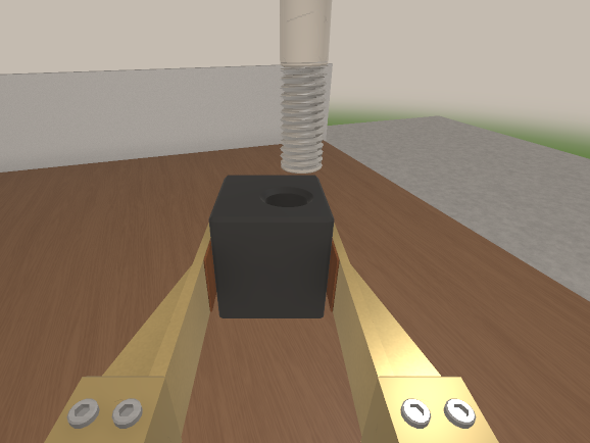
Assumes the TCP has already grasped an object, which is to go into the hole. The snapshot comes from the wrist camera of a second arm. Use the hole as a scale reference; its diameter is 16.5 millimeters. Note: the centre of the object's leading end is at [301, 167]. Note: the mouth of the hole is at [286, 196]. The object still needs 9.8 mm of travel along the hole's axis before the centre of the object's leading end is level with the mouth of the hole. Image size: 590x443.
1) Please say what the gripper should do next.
Shift the object 5.1 mm left and 5.3 mm to the near side. Then push it straight in.
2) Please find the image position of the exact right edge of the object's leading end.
[320, 167]
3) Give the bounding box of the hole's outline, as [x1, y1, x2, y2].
[265, 188, 308, 204]
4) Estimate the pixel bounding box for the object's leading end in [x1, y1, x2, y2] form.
[282, 161, 320, 173]
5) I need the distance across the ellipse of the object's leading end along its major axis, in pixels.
38 px
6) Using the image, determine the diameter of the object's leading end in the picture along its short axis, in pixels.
12 px
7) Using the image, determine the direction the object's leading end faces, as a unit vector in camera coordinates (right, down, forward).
[0.02, 0.85, 0.52]
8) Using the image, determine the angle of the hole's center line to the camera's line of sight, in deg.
68°
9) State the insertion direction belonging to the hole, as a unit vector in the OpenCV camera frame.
[0.00, 0.86, 0.50]
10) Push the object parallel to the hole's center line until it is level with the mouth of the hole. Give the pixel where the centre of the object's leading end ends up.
[300, 191]
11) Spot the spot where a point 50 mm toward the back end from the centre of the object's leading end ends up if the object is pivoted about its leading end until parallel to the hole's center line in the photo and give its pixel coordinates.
[308, 4]
